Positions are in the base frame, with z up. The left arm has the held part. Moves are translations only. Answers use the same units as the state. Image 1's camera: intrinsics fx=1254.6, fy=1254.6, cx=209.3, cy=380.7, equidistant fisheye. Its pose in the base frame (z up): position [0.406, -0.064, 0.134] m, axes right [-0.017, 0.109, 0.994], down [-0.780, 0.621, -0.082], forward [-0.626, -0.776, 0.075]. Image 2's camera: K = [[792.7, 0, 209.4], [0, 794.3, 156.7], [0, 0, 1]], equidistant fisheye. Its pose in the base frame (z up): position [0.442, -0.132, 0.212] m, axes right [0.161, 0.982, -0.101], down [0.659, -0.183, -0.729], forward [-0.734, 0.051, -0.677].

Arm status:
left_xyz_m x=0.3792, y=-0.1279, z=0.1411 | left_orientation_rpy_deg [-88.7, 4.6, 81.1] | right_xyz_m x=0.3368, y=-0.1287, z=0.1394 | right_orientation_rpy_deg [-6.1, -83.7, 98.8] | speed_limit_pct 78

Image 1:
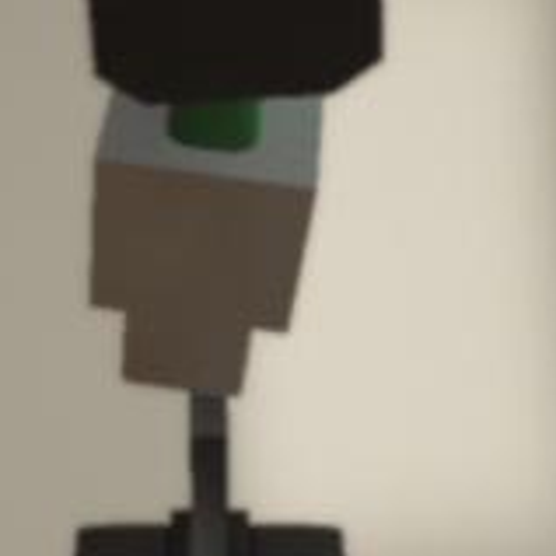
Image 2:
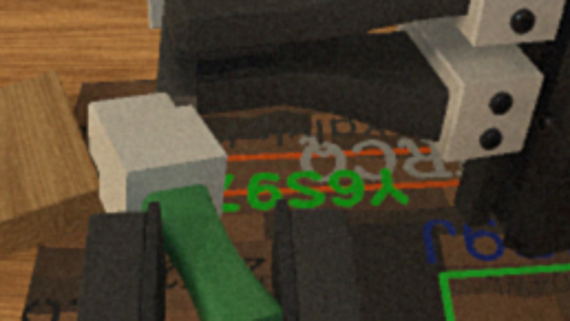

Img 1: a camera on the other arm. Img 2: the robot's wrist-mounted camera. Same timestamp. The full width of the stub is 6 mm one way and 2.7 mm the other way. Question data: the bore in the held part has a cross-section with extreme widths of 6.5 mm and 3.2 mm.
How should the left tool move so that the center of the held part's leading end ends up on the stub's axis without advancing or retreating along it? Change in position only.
x=0.0011, y=0.0071, z=0.0005

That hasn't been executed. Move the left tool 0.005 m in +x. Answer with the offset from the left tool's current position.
x=0.0050, y=0.0000, z=0.0000

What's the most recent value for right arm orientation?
[-6.1, -83.7, 98.8]
